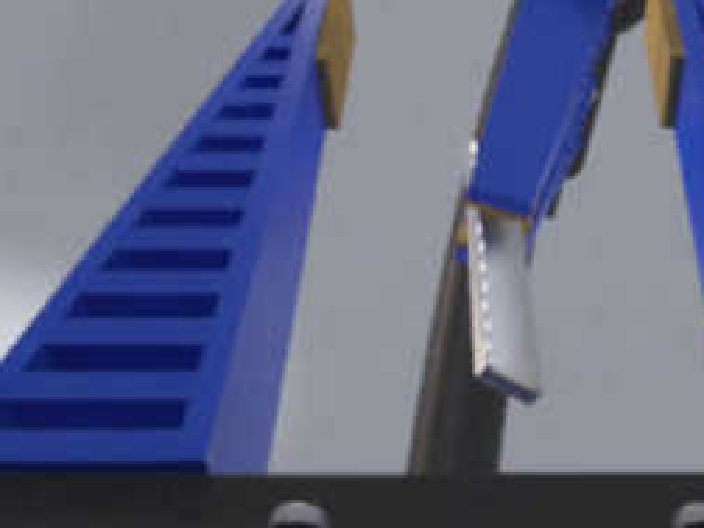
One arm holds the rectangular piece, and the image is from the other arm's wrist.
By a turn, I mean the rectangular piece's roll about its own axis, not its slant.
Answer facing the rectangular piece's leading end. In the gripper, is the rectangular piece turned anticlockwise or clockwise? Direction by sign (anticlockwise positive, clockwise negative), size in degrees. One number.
-27.4

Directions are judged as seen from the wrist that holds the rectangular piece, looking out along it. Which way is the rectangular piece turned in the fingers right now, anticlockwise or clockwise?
anticlockwise

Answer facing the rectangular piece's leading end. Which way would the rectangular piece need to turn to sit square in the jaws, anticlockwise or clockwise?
anticlockwise
